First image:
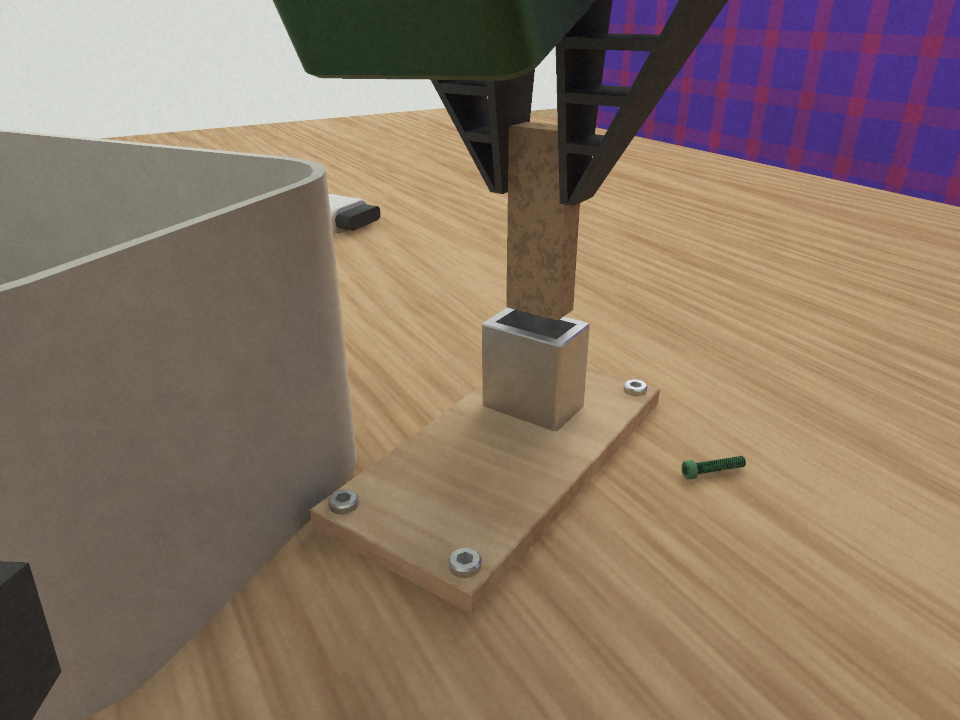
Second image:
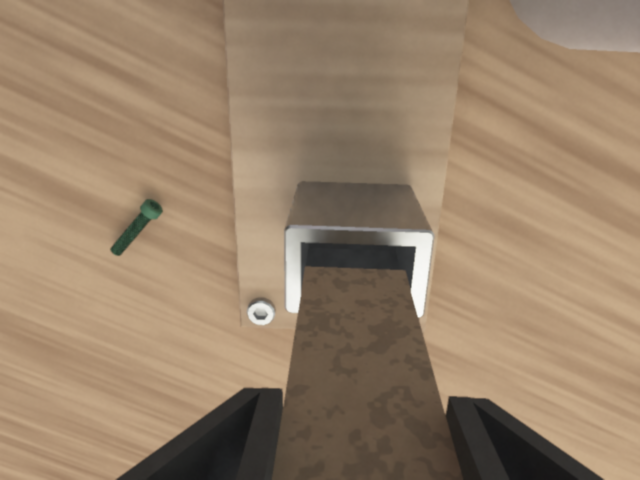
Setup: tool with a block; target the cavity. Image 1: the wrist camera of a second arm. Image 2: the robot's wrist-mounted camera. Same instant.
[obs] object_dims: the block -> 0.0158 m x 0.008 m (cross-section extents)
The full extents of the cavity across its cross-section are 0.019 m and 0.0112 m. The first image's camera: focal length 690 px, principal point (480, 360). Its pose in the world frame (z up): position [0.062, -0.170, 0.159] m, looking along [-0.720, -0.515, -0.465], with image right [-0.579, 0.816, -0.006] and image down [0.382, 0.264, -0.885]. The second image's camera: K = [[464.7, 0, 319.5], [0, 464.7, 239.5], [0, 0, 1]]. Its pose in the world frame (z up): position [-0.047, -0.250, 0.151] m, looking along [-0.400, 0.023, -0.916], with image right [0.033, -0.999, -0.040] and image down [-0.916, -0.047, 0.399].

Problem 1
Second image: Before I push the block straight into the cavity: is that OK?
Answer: Yes. It's lined up and straight, so guide it straight in.
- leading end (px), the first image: (539, 309)
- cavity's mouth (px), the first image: (535, 323)
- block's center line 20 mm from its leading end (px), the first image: (542, 236)
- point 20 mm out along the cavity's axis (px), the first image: (538, 251)
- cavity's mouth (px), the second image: (356, 274)
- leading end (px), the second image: (353, 289)
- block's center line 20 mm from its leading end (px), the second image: (357, 370)
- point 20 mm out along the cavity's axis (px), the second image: (361, 346)
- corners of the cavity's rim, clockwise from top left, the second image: (300, 242), (416, 246), (409, 305), (300, 300)
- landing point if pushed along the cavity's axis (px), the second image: (353, 278)
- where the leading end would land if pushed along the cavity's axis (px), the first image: (539, 322)
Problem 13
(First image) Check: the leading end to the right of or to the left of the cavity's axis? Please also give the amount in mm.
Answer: 0.9 mm right
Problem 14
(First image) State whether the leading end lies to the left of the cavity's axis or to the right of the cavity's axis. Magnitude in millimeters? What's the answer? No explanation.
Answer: 0.9 mm right
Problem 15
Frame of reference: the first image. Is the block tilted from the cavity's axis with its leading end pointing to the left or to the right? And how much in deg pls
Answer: 0°
